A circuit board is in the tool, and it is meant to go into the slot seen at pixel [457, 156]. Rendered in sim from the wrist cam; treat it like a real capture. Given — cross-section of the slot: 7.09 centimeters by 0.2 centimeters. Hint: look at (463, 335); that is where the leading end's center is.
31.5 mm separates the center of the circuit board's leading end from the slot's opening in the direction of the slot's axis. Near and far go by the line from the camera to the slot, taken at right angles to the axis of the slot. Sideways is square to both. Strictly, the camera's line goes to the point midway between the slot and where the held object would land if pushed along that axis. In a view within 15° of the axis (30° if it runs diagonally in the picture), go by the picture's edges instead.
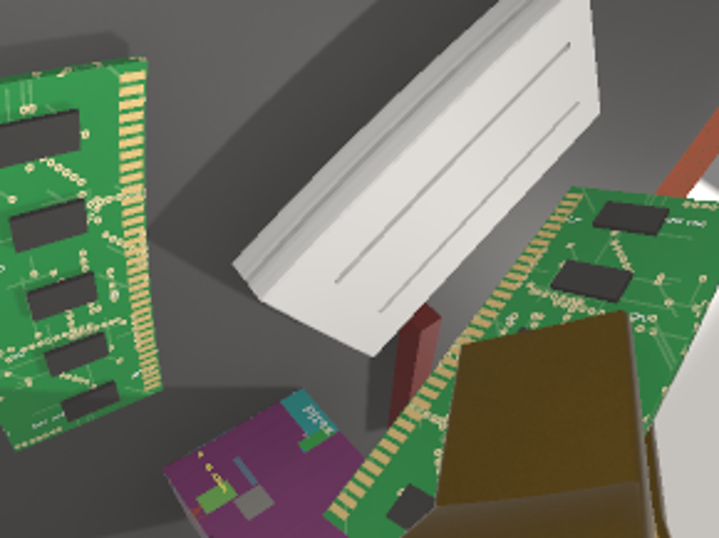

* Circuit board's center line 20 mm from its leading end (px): (569, 369)
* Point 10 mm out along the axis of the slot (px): (492, 183)
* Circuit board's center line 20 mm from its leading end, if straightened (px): (560, 420)
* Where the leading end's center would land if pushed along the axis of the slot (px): (341, 217)
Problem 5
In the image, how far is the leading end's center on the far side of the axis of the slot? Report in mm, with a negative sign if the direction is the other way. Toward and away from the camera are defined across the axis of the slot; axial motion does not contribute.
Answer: -17
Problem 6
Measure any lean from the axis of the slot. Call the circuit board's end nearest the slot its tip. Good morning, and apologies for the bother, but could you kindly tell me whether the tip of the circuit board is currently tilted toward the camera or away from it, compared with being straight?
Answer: Away
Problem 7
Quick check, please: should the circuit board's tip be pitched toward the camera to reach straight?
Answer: Yes
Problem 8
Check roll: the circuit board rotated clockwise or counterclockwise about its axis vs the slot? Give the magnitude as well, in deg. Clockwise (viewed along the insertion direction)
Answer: 15° clockwise
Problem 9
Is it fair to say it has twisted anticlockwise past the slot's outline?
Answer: No
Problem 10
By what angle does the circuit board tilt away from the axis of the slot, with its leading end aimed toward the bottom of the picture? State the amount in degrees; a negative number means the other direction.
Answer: 21
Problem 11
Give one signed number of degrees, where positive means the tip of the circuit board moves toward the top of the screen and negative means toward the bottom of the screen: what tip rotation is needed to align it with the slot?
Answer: 21
